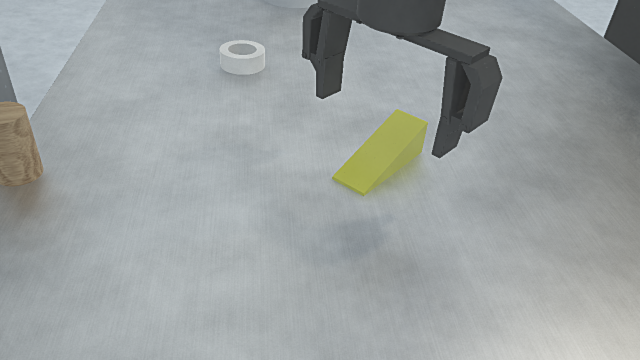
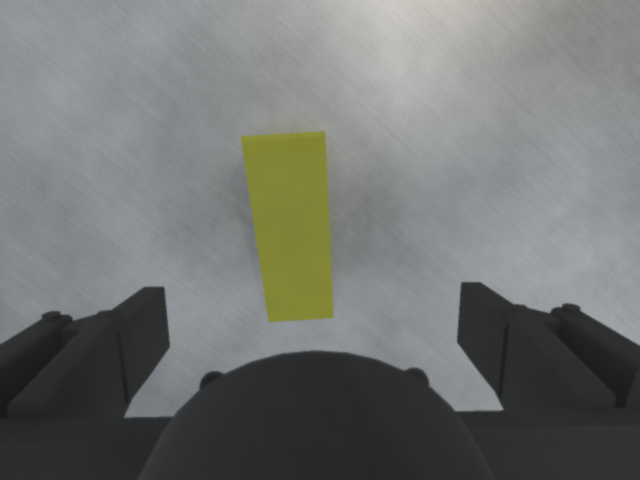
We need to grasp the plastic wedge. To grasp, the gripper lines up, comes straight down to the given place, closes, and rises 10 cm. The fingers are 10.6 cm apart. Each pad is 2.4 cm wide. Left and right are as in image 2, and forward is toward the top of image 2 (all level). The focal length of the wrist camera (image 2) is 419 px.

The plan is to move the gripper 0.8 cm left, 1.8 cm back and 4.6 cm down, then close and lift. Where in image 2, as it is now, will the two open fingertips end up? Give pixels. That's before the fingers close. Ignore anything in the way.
(185, 312) and (406, 309)

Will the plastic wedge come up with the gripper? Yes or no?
No

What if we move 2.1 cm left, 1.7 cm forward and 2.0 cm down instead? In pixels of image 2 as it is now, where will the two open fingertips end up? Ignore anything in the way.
(127, 258) and (393, 254)

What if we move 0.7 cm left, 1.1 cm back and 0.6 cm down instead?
(156, 339) and (432, 334)
